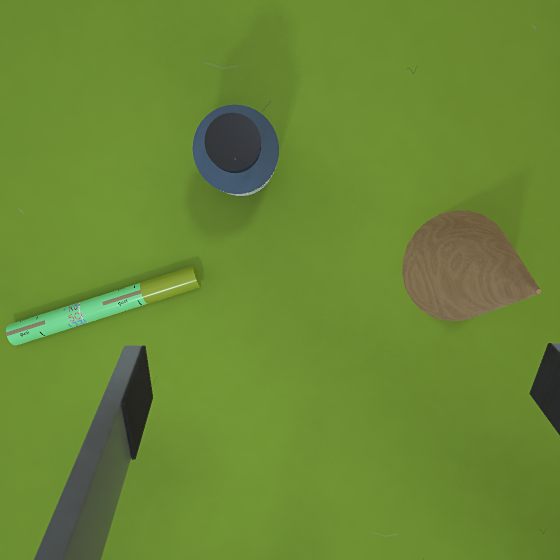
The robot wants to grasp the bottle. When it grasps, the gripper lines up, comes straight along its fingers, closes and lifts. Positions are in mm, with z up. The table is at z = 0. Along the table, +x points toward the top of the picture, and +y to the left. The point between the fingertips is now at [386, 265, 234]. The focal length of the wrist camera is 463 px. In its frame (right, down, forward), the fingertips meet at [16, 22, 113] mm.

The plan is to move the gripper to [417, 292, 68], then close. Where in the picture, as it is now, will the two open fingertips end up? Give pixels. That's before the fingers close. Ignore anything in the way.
[167, 221] and [330, 222]

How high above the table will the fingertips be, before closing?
68 mm

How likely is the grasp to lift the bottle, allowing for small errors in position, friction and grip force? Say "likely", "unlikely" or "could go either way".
unlikely

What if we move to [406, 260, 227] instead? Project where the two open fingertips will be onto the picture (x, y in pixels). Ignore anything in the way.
[173, 285] and [546, 285]

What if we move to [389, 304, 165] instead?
[88, 302] and [335, 301]

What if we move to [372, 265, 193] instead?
[180, 369] and [462, 367]

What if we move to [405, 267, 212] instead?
[158, 280] and [491, 280]

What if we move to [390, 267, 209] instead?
[162, 329] and [482, 328]
